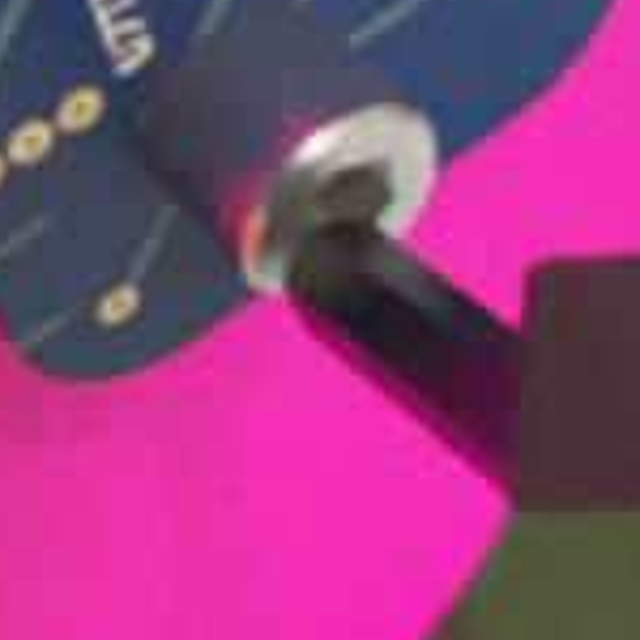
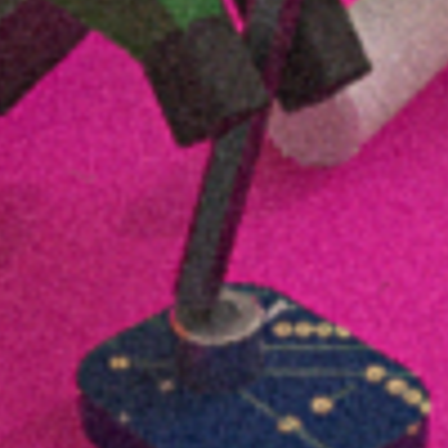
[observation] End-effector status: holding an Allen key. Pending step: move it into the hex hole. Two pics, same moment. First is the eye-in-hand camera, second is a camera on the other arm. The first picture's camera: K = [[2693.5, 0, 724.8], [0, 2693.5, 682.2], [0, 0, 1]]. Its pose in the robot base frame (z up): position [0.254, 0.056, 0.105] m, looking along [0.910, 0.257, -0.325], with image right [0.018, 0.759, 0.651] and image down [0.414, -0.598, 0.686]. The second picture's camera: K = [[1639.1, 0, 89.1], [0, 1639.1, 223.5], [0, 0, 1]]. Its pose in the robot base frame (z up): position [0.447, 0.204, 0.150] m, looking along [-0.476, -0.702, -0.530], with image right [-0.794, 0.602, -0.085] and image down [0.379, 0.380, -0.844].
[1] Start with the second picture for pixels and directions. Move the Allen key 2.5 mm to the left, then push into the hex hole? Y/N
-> No. That move goes the wrong way. Tilt the Allen key's rear end 18° to the left and 17° nearer to the camera, pivoting on its tip. Move the Allen key 2.5 mm to the right. Then guide it straight in.
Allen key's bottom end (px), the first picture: [333, 272]
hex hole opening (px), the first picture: [346, 209]
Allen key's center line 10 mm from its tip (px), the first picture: [448, 362]
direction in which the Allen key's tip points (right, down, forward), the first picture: [-0.57, -0.47, 0.67]
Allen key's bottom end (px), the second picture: [193, 303]
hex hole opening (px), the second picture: [216, 312]
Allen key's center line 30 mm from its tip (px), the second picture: [262, 47]
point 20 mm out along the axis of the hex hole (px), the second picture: [207, 159]
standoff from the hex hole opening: 1.1 mm
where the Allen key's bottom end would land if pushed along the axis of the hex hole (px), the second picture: [193, 311]
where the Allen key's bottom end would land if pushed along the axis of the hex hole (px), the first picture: [317, 255]
